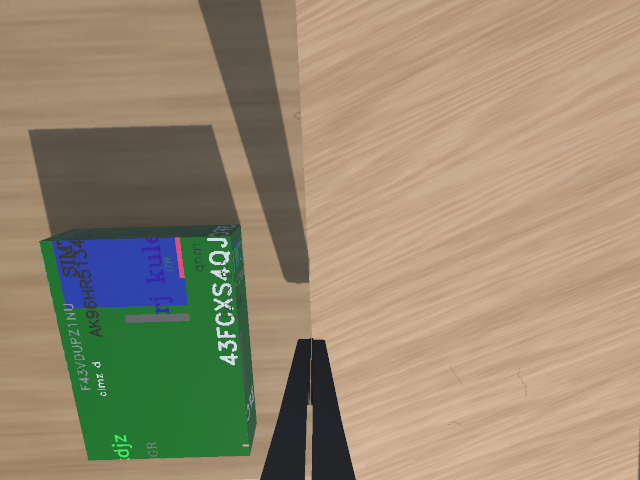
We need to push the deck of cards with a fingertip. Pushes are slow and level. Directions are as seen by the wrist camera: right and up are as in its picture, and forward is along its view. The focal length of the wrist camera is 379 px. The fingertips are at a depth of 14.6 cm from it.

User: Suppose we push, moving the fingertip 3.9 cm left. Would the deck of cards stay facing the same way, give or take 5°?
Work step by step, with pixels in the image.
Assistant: The push goes from [311, 345] to [210, 346].
In the image, it goes mostly left.
The center of mass is at [162, 344]. Projected to the push's height, it's at [160, 348].
The push's line passes through the center of mass.
Pushing left, through the center of mass, slides it with almost no turn.
Answer: Yes

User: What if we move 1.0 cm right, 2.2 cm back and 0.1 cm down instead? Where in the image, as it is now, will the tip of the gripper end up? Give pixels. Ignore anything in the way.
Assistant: [339, 367]

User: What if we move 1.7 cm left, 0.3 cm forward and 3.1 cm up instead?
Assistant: [269, 263]

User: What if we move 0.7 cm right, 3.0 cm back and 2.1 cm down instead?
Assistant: [332, 440]

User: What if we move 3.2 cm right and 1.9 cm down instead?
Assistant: [395, 395]
